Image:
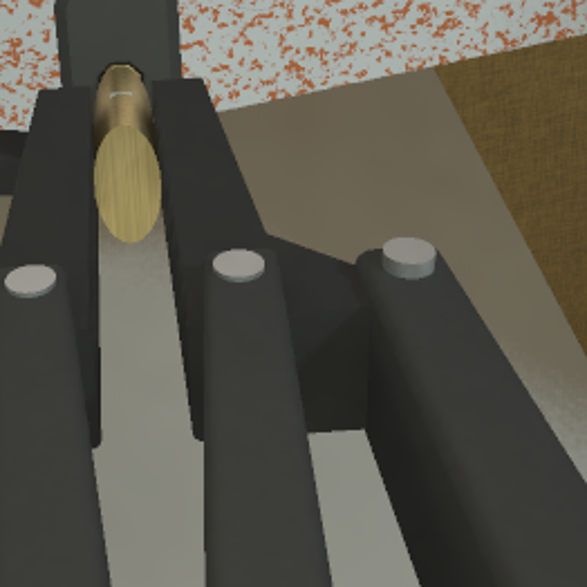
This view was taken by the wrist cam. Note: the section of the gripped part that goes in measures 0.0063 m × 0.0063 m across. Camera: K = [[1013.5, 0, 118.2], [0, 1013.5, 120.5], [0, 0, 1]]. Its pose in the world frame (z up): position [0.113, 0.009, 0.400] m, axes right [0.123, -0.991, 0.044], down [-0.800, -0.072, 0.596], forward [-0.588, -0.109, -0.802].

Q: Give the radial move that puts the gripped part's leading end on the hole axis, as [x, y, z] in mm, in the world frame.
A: [-0.3, -0.1, 0.1]
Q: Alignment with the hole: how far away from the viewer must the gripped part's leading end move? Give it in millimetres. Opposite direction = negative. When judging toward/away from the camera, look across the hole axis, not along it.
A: 0.4
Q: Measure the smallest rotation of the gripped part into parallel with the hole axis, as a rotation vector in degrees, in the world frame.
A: [0, 0, 0]
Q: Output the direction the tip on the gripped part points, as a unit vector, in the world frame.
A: [-0.28, -0.06, -0.96]
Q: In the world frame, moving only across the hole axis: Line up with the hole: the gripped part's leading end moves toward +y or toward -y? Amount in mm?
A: -y, 0.1 mm
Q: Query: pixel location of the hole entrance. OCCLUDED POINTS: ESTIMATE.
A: (121, 84)
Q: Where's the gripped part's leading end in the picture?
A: (121, 82)
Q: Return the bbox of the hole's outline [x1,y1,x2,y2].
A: [98, 63, 143, 105]
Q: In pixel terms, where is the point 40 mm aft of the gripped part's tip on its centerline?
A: (127, 178)
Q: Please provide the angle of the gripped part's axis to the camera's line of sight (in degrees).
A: 18°
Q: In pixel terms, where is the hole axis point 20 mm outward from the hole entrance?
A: (124, 126)
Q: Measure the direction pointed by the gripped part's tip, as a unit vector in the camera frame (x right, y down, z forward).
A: [-0.02, -0.34, 0.94]
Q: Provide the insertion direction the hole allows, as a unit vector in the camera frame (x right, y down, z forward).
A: [-0.02, -0.34, 0.94]
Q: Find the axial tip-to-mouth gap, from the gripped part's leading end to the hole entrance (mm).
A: 0.2 mm
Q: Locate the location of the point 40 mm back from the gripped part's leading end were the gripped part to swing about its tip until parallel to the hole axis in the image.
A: (128, 178)
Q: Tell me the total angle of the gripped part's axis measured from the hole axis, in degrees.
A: 0°
